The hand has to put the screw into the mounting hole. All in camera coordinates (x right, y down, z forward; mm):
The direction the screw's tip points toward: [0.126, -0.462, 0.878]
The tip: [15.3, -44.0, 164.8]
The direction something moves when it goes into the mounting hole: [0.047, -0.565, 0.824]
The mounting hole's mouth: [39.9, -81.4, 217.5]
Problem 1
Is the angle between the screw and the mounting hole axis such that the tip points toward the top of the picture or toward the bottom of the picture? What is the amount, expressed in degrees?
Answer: 7 degrees down
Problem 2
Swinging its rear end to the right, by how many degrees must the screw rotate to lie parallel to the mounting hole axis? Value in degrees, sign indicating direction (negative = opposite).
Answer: 5
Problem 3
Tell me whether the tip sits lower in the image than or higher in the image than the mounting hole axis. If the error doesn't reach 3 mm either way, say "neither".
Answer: neither
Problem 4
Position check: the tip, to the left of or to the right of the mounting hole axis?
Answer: left
